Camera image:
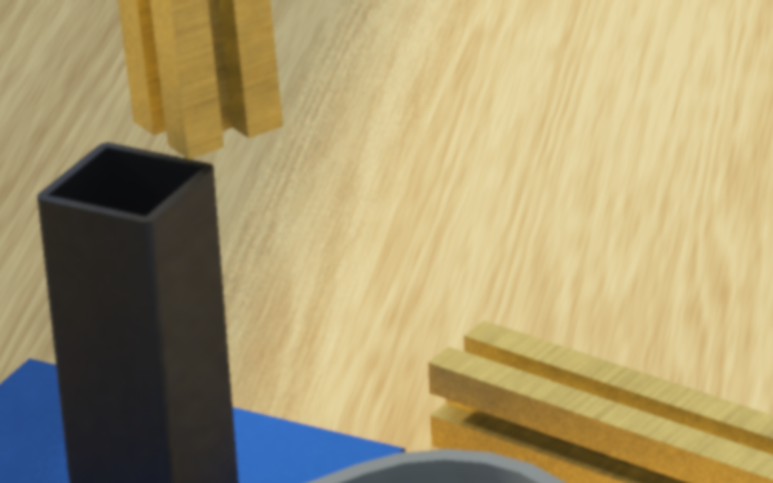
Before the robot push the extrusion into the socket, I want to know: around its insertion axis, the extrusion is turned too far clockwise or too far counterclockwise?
Too far clockwise

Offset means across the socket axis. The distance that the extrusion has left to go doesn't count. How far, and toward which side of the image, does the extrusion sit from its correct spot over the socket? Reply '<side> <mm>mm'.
right 11.7mm

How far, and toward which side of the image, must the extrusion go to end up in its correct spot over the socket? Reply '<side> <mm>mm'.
left 11.7mm

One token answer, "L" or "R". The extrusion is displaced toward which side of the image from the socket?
R

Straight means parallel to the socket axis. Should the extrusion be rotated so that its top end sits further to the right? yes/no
yes

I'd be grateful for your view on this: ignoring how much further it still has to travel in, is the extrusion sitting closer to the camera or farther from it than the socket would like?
farther

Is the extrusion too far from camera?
Yes
